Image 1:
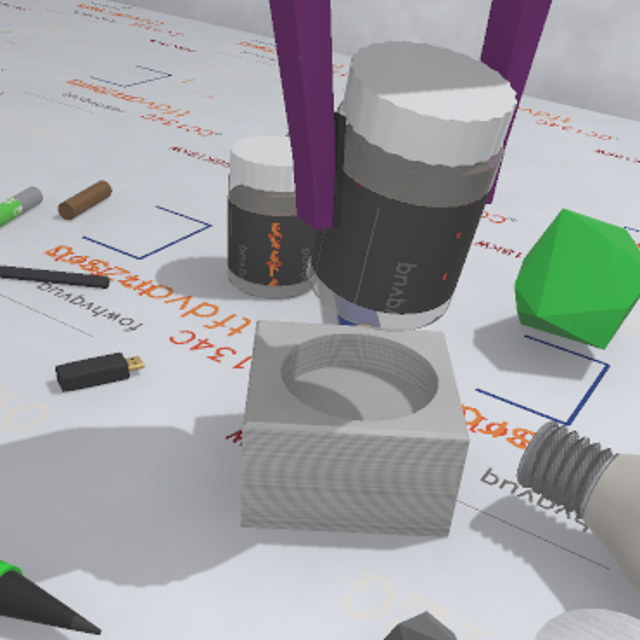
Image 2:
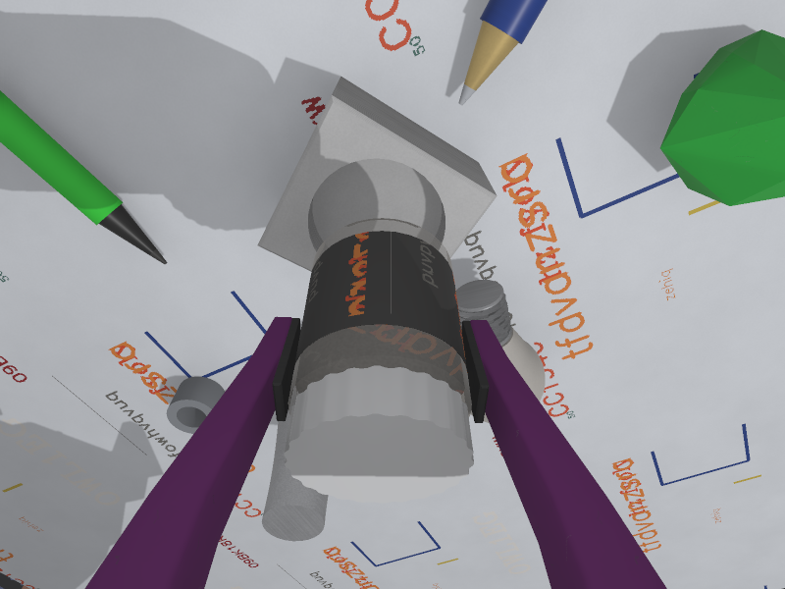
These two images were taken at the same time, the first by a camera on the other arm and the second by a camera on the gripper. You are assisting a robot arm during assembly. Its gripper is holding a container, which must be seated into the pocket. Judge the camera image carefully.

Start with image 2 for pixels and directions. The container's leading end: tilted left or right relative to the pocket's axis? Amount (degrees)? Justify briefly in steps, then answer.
Leading end at [382, 271]
50 mm back along its center line: [380, 399]
If it were straight, that would be at [382, 372]
The difference has a component of 1.0 px left
At about 3.94 px/mm, that's 1.0 / 3.94 = 0.3 mm
Its tail end leans asin(0.3 / 50) = 0° that way
Answer: 0°

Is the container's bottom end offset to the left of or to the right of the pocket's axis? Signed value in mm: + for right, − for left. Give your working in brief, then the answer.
Leading end at [382, 271], pocket at [376, 227]
Gap along the axis ≈ 33.2 mm
Pushed straight in, it lands at [382, 229]
Its miss has a component of 5.9 px right
Scale that way ≈ 2.54 px/mm
Offset = 5.9 / 2.54 = 2.3 mm
Answer: 2.3

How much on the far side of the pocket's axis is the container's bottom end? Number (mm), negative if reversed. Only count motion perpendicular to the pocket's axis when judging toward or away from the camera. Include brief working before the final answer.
Image 2: leading end at [382, 271], pocket at [376, 227]
Image 1: leading end at [378, 286], pocket at [359, 373]
Let g be the gap along the axis, d the offset away from image 2's camera, and s the offset to the right in image 2
s ≈ 2.3 mm
In image 2 it looks 14.8 mm out along the axis: 0.42 g + 0.91 d - 0.01 s = 14.8
In image 1 it looks 28.1 mm out along the axis: 0.84 g - 0.44 d + 0.31 s = 28.1
Solving: g = 33.1 mm, d = 1.0 mm
Answer: 1.0

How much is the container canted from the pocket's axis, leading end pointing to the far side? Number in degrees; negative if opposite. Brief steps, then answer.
If it were straight, the container would be seen about 30° from end-on
It's seen about 42° from end-on
Its tail end leans 42 - 30 = 12° to the far side, so its leading end points to the near side
Answer: -12
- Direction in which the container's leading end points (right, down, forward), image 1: [-0.18, 0.68, 0.71]
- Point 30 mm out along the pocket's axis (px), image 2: [375, 264]
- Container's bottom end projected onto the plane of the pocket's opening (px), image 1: [367, 374]

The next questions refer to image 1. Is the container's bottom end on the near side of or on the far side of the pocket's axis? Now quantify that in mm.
Far side, 0.4 mm
